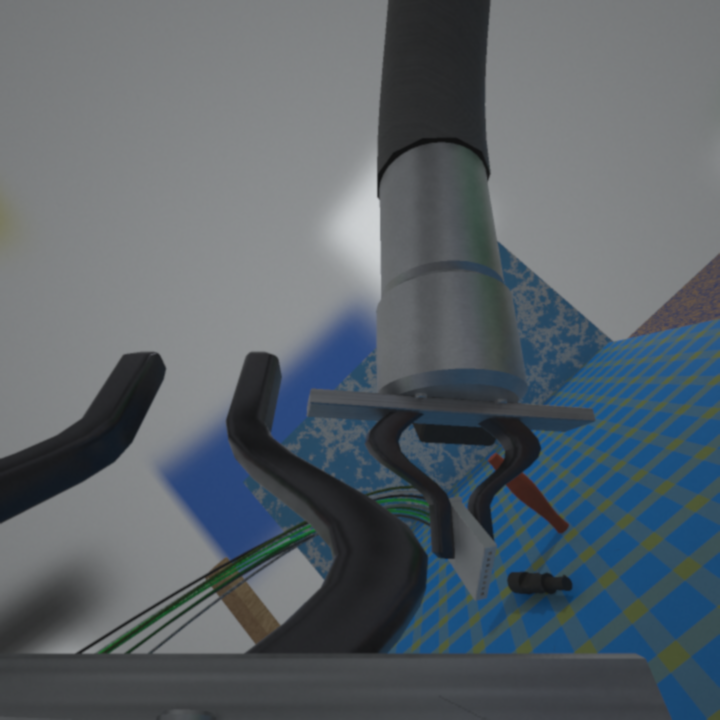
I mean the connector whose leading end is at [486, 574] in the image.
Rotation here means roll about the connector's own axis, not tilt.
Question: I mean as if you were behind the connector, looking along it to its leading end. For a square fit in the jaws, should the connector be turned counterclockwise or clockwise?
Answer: counterclockwise

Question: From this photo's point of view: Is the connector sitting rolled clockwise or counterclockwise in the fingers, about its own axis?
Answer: counterclockwise
